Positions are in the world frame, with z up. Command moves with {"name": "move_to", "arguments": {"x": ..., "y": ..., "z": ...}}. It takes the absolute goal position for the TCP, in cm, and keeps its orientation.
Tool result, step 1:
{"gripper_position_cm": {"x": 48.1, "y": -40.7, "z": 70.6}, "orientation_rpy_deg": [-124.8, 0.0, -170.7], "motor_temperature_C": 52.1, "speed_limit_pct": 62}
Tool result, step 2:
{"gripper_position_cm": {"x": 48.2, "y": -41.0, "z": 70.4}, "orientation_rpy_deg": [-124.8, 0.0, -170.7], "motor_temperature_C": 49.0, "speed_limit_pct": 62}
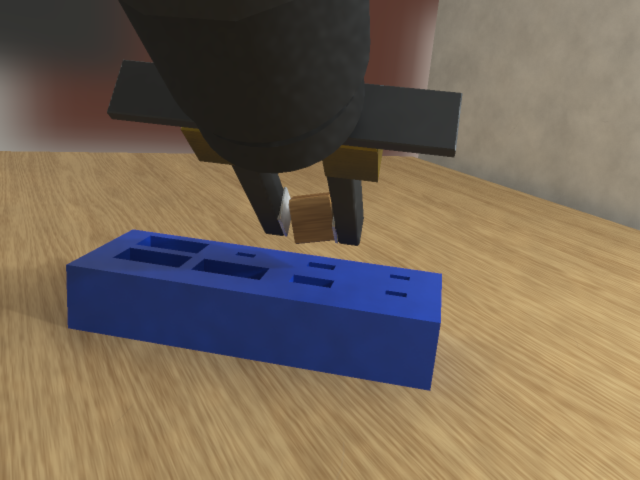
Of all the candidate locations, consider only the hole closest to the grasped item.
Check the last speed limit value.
62%
